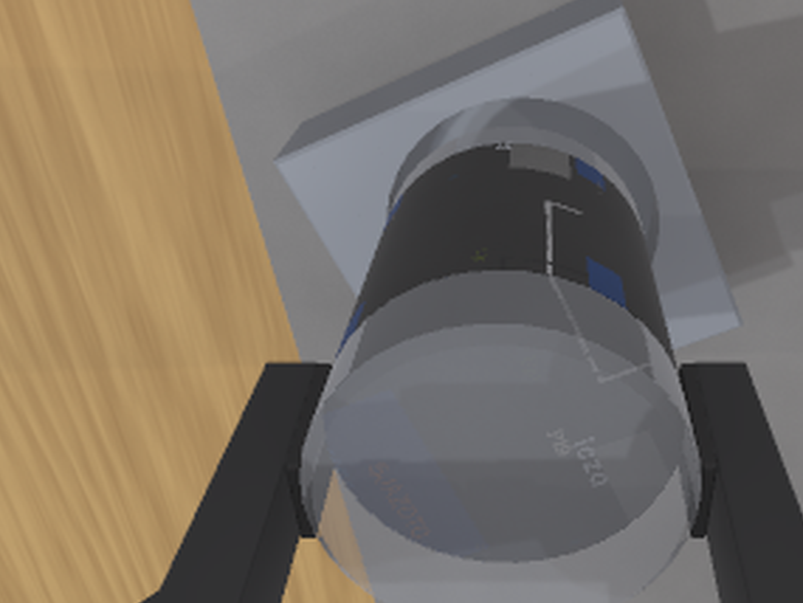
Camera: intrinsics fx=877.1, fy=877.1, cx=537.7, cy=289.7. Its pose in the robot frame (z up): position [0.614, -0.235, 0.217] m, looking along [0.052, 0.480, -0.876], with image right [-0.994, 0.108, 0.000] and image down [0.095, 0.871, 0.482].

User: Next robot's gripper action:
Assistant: It's lined up and straight, so push it straight in.

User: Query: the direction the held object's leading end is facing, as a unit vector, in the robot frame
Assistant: [0.00, 0.01, -1.00]

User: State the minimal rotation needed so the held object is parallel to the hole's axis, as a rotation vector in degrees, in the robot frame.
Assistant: [0, 0, 0]

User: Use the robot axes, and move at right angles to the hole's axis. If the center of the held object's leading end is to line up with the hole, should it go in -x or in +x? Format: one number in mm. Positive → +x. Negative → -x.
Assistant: -2
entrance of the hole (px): (523, 231)
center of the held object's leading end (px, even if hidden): (514, 245)
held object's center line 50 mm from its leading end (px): (508, 367)
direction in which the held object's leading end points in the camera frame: [0.00, -0.48, 0.88]
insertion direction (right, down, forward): [0.00, -0.48, 0.88]
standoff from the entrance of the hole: 8 mm
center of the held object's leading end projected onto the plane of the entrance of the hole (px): (515, 230)
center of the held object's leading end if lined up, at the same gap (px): (522, 245)
